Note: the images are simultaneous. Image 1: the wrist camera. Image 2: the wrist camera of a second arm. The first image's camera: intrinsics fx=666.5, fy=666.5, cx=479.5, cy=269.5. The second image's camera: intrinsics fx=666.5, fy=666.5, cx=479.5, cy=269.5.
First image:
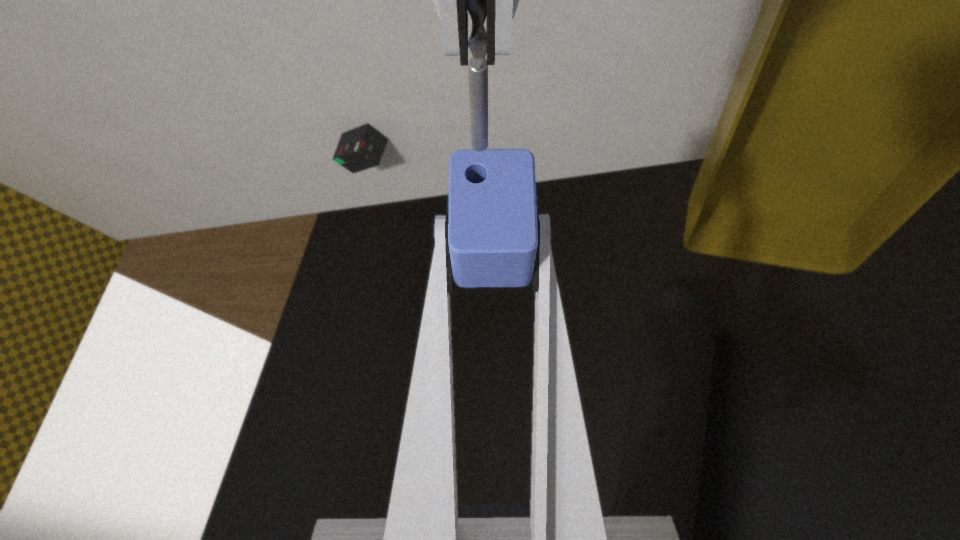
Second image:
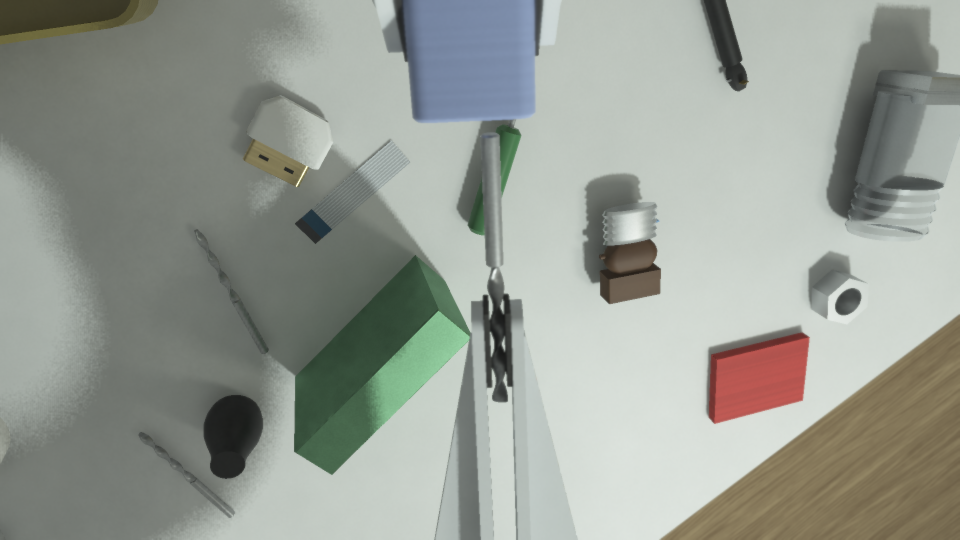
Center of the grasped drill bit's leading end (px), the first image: (479, 145)
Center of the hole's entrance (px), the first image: (476, 173)
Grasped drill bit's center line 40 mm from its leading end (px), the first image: (477, 23)
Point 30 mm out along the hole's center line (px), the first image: (473, 97)
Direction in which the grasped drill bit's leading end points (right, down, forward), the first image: [0.01, 0.38, 0.93]
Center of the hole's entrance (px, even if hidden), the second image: (493, 100)
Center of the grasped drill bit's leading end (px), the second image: (489, 134)
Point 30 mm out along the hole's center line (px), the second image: (498, 242)
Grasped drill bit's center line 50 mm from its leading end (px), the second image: (497, 346)
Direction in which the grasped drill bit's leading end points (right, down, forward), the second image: [-0.04, -0.92, -0.39]
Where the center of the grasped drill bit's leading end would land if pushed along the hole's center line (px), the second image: (488, 98)
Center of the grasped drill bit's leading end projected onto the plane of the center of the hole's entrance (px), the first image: (480, 161)

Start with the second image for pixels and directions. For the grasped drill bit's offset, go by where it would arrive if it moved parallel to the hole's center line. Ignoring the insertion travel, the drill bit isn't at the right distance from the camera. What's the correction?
Bring it closer to the camera.

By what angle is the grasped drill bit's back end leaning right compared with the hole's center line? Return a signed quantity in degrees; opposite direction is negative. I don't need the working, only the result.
0.0

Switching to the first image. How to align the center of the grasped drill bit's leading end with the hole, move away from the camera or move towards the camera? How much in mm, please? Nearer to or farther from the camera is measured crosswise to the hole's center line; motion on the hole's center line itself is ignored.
Towards, 3 mm
